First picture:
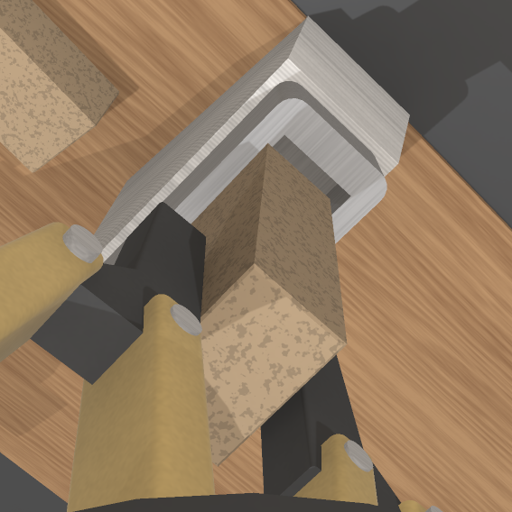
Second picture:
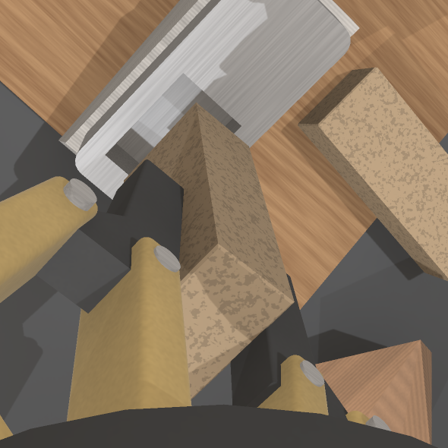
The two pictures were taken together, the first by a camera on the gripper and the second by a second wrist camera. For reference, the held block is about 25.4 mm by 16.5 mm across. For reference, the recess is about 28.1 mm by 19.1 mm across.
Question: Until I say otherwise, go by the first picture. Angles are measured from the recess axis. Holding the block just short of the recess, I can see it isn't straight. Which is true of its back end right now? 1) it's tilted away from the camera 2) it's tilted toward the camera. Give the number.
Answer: 2

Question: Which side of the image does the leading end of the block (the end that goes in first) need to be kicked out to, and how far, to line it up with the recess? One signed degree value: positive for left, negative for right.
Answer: 3°

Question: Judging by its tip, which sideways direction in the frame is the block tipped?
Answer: Right

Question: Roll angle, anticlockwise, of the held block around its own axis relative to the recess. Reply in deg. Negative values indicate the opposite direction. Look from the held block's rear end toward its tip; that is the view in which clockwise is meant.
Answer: 1

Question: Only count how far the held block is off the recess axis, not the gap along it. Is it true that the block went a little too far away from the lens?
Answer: No

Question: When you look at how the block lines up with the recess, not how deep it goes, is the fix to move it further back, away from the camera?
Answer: Yes

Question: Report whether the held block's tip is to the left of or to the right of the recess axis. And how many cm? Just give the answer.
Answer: left, 0.31 cm

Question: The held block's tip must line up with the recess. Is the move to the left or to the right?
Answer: right
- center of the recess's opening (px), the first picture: (270, 212)
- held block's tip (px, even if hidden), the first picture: (255, 216)
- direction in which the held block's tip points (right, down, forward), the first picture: [0.04, -0.31, 0.95]
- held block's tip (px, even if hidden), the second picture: (186, 162)
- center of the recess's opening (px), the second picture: (173, 140)
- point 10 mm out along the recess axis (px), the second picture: (171, 154)
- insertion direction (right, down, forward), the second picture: [-0.02, -0.36, 0.93]
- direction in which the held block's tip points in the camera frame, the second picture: [-0.09, -0.40, 0.91]
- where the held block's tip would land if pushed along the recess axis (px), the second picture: (186, 150)
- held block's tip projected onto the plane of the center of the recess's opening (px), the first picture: (254, 201)
